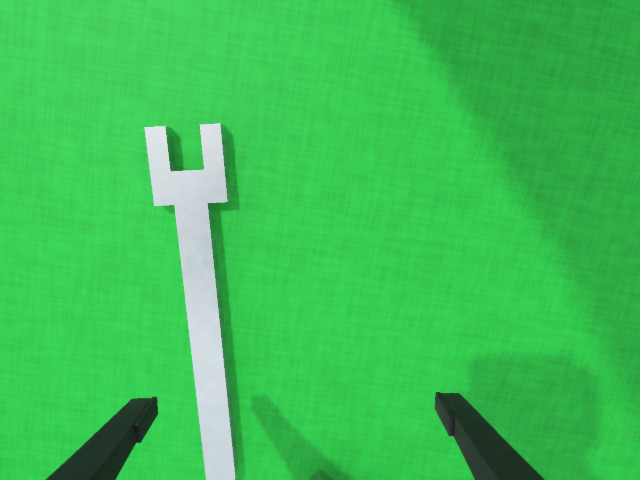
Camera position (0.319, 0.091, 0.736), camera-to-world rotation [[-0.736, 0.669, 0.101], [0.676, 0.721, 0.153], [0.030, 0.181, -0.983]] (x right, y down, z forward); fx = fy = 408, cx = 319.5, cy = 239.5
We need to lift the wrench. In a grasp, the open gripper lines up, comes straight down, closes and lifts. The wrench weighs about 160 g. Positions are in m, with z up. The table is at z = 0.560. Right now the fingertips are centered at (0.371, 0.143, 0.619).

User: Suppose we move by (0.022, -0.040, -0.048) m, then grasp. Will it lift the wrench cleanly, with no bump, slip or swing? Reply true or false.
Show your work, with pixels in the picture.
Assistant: Open fingertips: (91, 309) and (300, 307)
Their height above the table: 0.011 m
Way in: clear.
Between the pads: nothing. They close 0.003 m short of it.
Answer: false
